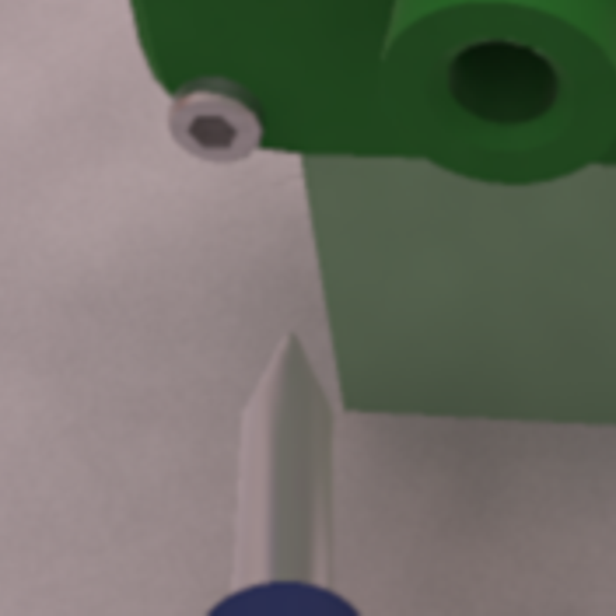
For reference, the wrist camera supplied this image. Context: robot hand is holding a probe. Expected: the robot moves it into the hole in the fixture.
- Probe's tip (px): [290, 337]
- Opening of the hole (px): [500, 96]
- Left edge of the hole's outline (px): [445, 84]
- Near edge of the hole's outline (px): [510, 55]
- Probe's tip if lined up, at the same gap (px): [487, 172]
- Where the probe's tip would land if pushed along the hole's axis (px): [309, 260]
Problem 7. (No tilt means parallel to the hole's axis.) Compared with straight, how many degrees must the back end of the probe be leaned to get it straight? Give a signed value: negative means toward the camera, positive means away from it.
+15°
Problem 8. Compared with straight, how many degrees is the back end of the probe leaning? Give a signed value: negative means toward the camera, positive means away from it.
-15°
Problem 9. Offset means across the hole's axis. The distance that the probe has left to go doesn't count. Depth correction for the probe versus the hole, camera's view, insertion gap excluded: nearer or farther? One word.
nearer
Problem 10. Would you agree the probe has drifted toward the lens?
No
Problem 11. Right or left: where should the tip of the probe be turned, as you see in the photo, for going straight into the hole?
right
